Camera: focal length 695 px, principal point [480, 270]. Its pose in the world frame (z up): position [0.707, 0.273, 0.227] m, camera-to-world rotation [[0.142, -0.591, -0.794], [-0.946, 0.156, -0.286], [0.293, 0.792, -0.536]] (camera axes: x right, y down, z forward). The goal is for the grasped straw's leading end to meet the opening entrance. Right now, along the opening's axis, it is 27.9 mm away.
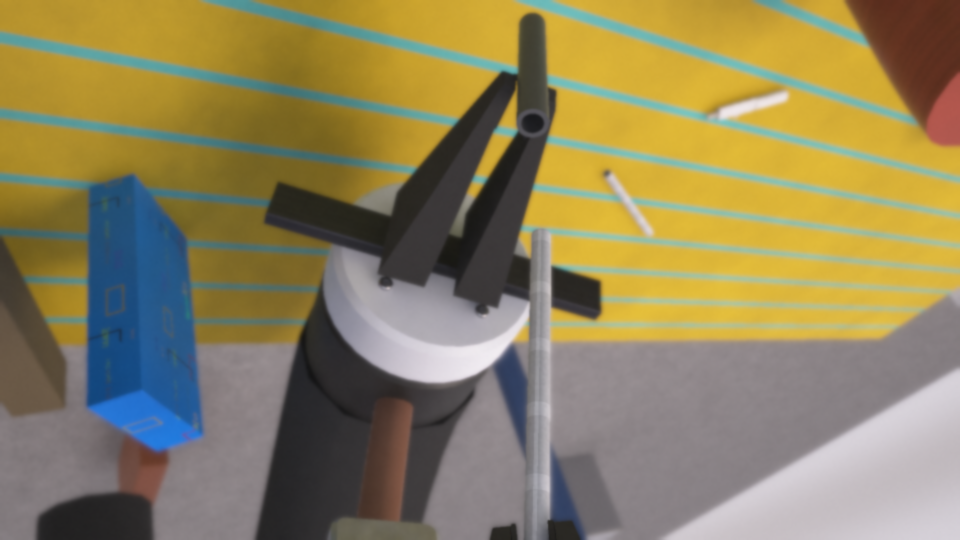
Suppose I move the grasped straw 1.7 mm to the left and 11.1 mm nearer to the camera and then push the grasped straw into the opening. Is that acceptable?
No. Tilt the grasped straw's back end 9° nearer to the camera, pivoting on its leading end. Then make that move, and slide it straight in.
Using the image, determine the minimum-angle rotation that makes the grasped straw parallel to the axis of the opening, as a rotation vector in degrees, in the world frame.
[-1, 8, -3]
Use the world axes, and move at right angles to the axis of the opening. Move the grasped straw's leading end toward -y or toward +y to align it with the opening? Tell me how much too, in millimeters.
+y, 3.3 mm
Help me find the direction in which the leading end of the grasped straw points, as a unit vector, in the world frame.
[0.02, -0.35, -0.94]
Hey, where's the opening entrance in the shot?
[532, 123]
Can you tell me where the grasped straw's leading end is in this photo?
[541, 234]
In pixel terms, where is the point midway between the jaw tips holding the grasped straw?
[533, 534]
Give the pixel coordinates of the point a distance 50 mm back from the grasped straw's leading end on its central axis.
[537, 446]
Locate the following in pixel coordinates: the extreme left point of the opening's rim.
[520, 123]
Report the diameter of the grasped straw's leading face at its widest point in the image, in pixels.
20 px
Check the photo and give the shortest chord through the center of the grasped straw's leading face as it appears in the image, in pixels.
12 px
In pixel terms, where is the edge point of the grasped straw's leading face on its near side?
[541, 228]
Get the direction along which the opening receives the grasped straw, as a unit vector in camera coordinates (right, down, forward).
[0.05, -0.71, 0.71]
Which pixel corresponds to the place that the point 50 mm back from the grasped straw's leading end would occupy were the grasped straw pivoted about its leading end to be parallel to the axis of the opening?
[544, 426]
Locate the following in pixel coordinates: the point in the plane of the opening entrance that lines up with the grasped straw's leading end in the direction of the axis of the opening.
[539, 160]
